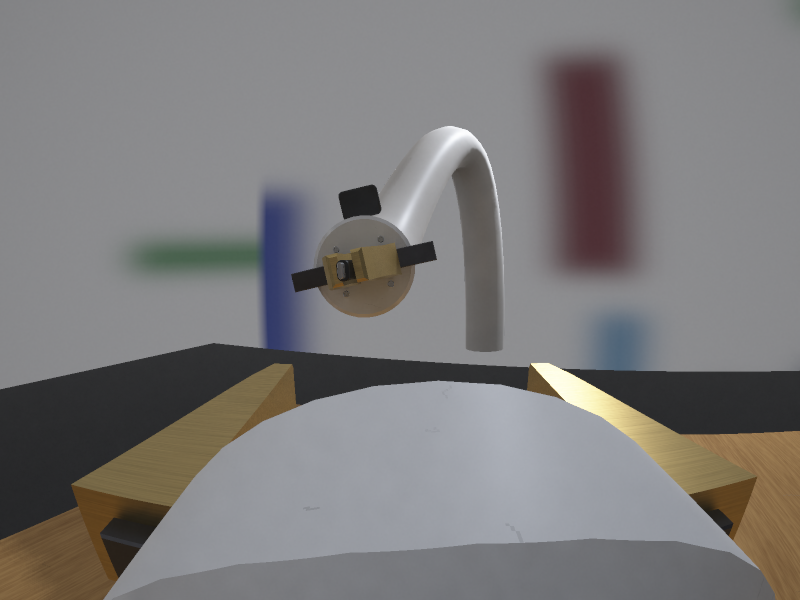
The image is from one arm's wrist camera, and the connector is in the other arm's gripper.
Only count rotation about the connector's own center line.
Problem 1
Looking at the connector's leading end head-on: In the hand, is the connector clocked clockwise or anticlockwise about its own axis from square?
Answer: clockwise
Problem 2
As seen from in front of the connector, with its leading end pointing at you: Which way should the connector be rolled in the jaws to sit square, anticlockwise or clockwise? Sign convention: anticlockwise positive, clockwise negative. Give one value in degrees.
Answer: 7.7
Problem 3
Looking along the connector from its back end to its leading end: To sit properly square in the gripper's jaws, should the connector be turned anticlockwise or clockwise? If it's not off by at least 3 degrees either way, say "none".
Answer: clockwise
